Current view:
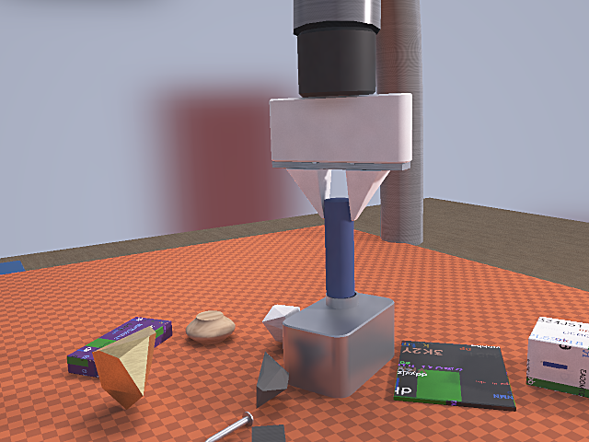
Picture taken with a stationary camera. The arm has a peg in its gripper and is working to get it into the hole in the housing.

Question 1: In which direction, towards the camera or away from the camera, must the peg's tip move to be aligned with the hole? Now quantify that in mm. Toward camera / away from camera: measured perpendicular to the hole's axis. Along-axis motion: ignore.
Can't tell exactly from this view: probably between 9.0 mm towards and 3.0 mm away. A closer look or another angle would help.
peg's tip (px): (340, 293)
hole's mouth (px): (342, 293)
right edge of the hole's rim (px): (356, 293)
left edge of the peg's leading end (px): (326, 293)
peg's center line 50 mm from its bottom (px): (339, 238)
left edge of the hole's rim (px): (327, 293)
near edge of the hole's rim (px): (342, 298)
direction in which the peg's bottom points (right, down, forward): [0.03, 0.98, 0.19]

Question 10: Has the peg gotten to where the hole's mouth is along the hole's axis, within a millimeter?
yes
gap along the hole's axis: 0.2 mm
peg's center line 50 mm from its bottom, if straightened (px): (339, 238)
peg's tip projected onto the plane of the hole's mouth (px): (340, 293)
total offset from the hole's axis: 1.5 mm
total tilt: 0 degrees
